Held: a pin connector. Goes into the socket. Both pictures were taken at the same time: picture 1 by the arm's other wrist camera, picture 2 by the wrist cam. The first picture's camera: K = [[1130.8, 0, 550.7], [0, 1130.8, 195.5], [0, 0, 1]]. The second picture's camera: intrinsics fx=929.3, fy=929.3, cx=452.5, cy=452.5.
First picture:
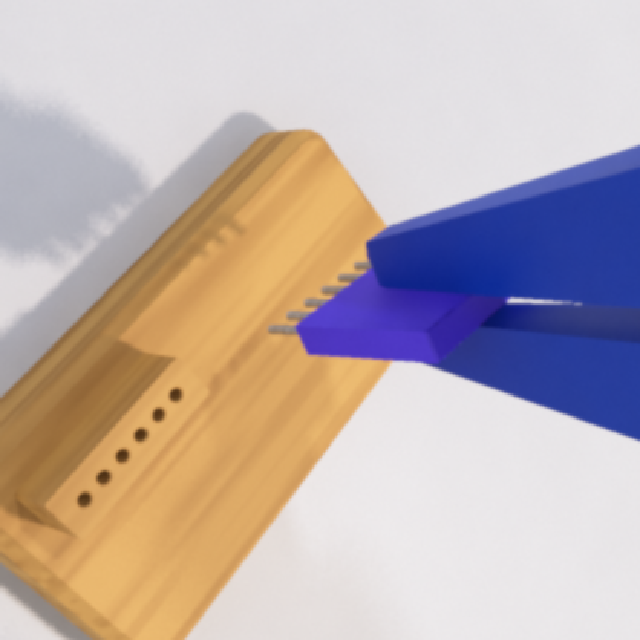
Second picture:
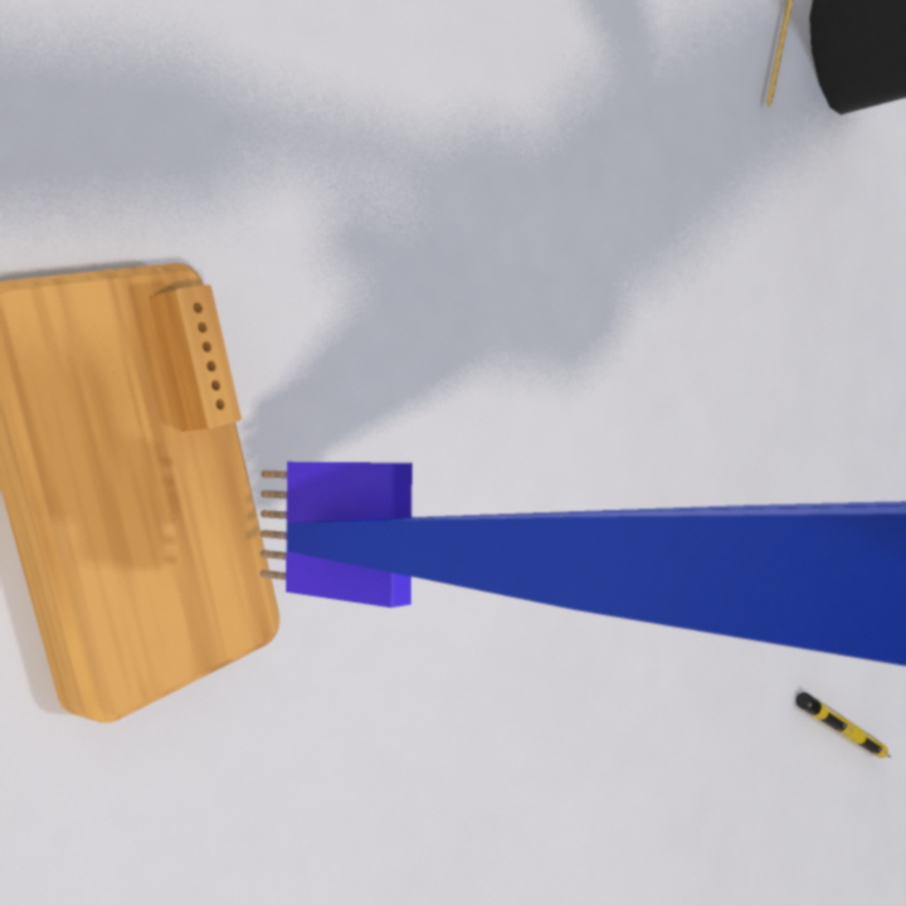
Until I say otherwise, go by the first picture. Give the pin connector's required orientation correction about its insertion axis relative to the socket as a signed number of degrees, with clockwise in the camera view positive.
-15°

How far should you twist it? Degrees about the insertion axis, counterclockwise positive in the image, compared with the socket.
+15

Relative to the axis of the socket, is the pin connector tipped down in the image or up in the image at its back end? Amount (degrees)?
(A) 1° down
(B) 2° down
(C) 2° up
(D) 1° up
C

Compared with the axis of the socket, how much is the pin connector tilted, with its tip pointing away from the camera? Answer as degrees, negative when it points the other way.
-1

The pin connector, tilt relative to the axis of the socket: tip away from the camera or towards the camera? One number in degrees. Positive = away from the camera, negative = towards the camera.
-1

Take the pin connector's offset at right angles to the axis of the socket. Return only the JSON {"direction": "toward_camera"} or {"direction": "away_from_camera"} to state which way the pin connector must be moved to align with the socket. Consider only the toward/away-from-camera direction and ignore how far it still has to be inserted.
{"direction": "toward_camera"}

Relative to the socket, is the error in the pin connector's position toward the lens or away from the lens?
Away from the lens
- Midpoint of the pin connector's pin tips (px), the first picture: (316, 296)
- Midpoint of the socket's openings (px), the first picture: (132, 445)
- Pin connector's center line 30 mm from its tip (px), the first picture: (465, 299)
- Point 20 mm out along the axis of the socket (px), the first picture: (215, 467)
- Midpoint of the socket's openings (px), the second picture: (209, 356)
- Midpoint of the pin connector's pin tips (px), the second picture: (263, 523)
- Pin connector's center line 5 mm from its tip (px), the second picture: (281, 525)
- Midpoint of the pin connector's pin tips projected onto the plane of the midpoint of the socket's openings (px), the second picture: (236, 523)
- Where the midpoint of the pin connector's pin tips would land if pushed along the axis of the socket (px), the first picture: (283, 294)
